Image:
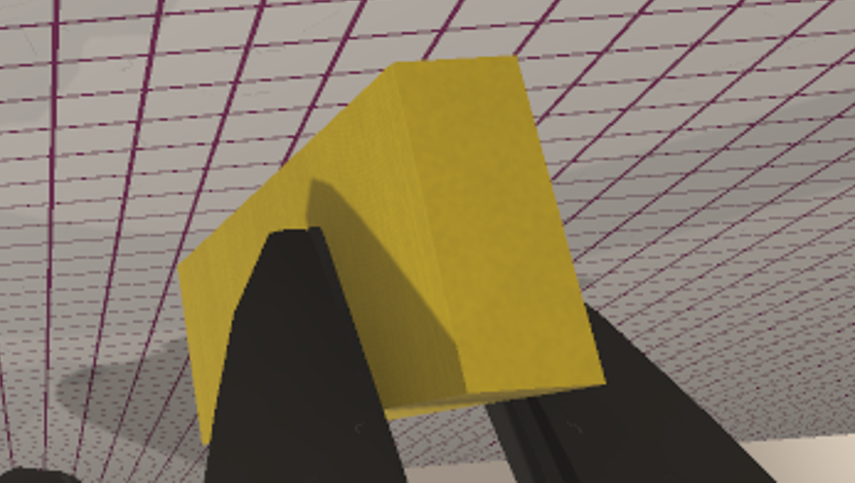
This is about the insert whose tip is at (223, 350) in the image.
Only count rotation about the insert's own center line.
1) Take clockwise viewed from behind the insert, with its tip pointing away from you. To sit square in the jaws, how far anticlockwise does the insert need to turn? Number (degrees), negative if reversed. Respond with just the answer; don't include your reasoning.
-4
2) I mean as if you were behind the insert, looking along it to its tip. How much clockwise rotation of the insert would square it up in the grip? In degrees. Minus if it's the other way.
+4
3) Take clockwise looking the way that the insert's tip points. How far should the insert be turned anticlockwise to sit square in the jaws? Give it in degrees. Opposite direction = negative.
-4
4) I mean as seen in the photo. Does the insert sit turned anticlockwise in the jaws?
Yes
